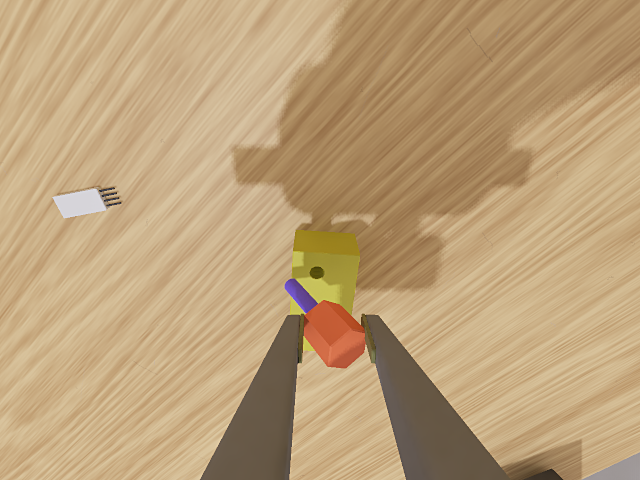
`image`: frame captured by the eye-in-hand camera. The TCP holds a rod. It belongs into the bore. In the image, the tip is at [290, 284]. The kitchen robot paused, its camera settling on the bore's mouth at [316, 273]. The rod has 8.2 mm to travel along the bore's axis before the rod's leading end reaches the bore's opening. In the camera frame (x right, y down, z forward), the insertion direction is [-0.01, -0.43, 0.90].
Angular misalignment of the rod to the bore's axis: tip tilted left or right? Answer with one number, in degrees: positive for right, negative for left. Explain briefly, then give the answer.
Tip at [290, 284]
30 mm back along its center line: [326, 324]
If it were straight, that would be at [285, 328]
The difference has a component of 40.1 px right
At about 2.66 px/mm, that's 40.1 / 2.66 = 15.1 mm
Its back end leans asin(15.1 / 30) = 30° that way, so its tip points left
So: -30

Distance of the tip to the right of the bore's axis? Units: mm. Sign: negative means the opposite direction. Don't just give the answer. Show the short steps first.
Tip at [290, 284], bore at [316, 273]
Gap along the axis ≈ 8.2 mm
Pushed straight in, it lands at [292, 275]
Its miss has a component of 24.7 px left
Scale that way ≈ 2.13 px/mm
Offset = 24.7 / 2.13 = 11.6 mm
So: -11.6

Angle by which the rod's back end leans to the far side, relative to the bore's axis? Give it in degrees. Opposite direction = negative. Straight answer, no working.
1

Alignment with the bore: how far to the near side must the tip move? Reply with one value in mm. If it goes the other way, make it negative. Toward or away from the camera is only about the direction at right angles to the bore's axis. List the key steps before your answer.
Tip at [290, 284], bore at [316, 273]
Gap along the axis ≈ 8.2 mm
Pushed straight in, it lands at [292, 275]
Its miss has a component of 3.5 px to the far side
Scale that way ≈ 1.83 px/mm
Offset = 3.5 / 1.83 = 1.9 mm
So: 1.9

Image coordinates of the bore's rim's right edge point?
[324, 273]

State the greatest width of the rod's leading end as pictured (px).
15

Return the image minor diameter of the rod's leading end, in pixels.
11

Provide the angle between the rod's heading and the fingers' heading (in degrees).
33

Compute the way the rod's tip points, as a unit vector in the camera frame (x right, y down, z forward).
[-0.51, -0.41, 0.76]

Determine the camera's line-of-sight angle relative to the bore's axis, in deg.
31
